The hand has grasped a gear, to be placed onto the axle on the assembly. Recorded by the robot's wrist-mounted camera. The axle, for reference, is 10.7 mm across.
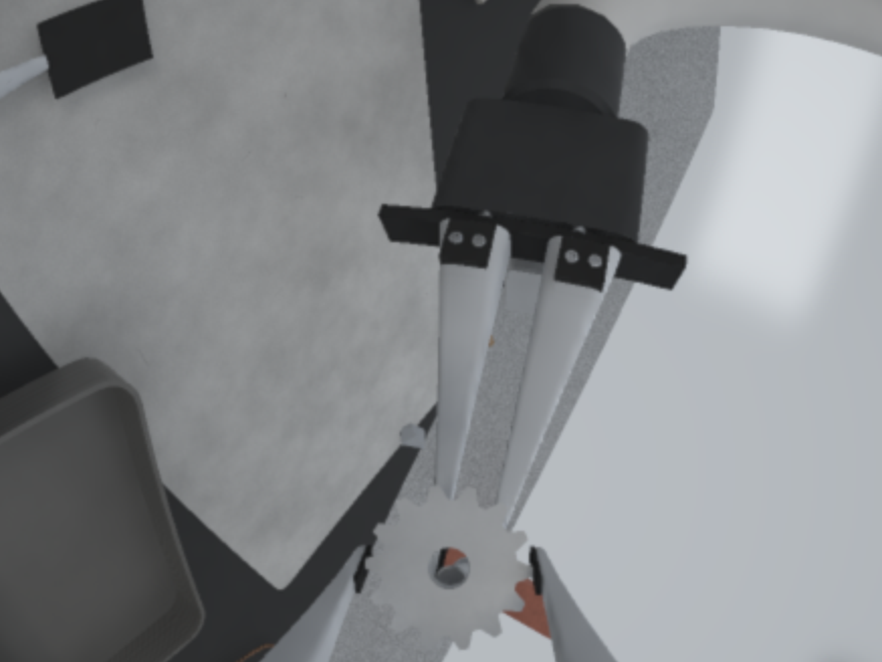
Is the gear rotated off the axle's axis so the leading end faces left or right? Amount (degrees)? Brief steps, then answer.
Leading end at (450, 565)
10 mm back along its center line: (449, 567)
If it were straight, that would be at (445, 566)
The difference has a component of 3.6 px right
At about 3.6 px/mm, that's 3.6 / 3.6 = 1.0 mm
Its back end leans asin(1.0 / 10) = 6° that way, so its leading end points left
Answer: 6 degrees left
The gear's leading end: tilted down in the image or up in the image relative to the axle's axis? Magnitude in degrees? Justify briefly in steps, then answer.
Leading end at (450, 565)
10 mm back along its center line: (449, 567)
If it were straight, that would be at (445, 566)
The difference has a component of 1.1 px down in the image
At about 3.61 px/mm, that's 1.1 / 3.61 = 0.3 mm
Its back end leans asin(0.3 / 10) = 2° that way, so its leading end points up in the image
Answer: 2 degrees up
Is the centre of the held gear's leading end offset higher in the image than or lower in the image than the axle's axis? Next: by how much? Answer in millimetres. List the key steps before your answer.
Leading end at (450, 565), axle at (451, 583)
Gap along the axis ≈ 2.8 mm
Pushed straight on, it lands at (451, 565)
Its miss has a component of 17.3 px up in the image
Scale that way ≈ 3.31 px/mm
Offset = 17.3 / 3.31 = 5.2 mm
Answer: 5.2 mm higher
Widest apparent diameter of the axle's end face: 30 px
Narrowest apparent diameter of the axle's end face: 30 px
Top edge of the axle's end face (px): (451, 568)
